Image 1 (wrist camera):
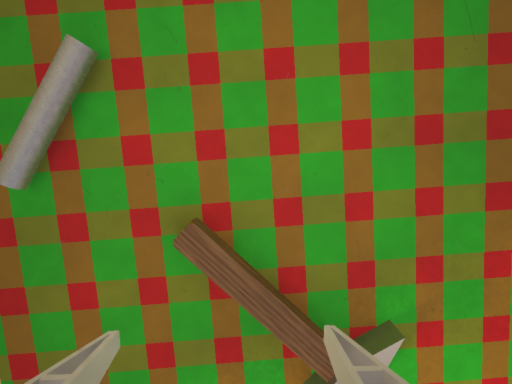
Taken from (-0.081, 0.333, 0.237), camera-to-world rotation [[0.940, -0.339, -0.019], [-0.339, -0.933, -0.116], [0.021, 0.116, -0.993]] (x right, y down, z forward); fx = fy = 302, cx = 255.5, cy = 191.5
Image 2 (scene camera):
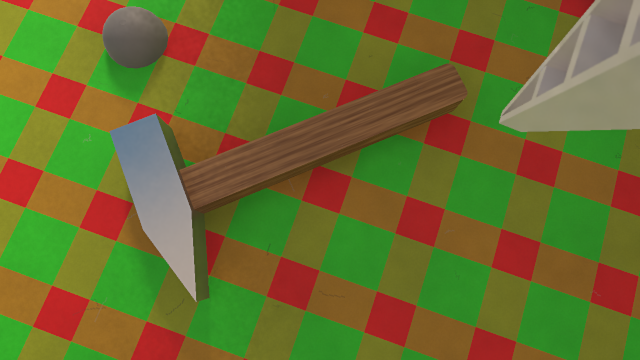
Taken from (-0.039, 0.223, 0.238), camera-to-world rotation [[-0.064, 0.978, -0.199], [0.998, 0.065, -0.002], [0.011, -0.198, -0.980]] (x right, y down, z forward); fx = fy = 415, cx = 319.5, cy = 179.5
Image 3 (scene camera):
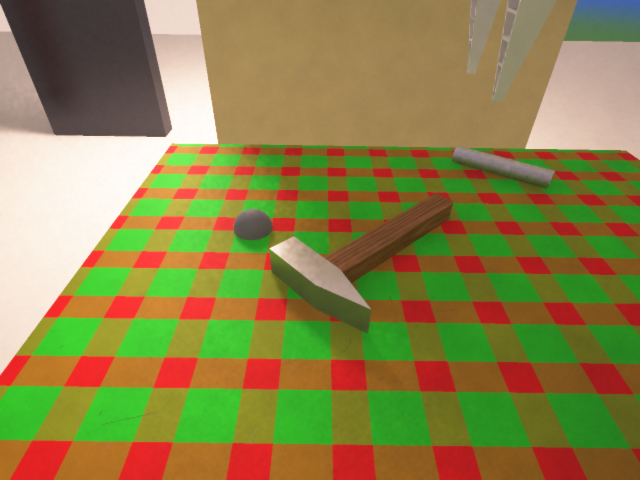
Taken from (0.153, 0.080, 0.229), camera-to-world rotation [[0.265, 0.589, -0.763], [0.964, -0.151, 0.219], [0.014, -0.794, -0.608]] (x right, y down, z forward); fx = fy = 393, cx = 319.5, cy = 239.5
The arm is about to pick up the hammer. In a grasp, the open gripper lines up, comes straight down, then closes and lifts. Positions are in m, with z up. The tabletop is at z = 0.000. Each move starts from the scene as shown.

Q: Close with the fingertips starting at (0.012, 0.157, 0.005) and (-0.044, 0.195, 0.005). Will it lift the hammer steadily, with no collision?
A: No.

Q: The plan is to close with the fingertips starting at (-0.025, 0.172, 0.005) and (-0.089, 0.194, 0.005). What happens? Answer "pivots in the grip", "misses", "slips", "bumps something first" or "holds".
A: bumps something first
